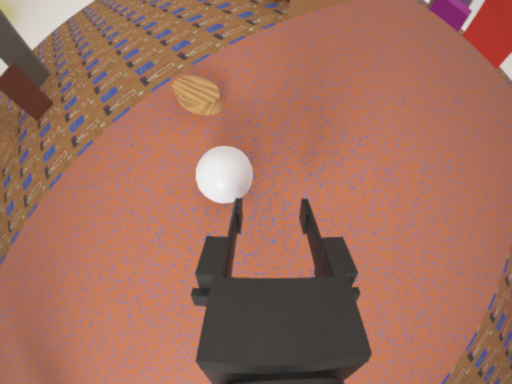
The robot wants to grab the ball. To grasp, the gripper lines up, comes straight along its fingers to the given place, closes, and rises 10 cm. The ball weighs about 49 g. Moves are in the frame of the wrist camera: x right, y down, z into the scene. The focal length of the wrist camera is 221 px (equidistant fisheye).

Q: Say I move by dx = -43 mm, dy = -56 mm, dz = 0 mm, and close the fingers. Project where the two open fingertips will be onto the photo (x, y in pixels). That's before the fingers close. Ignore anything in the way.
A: (194, 143) and (249, 142)

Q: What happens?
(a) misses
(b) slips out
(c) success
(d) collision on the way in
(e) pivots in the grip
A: b

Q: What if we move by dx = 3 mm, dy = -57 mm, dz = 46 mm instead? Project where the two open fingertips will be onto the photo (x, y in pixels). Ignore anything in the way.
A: (248, 150) and (294, 151)

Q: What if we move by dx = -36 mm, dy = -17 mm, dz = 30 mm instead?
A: (208, 188) and (258, 188)

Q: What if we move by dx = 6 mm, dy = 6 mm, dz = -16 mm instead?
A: (249, 216) and (311, 216)
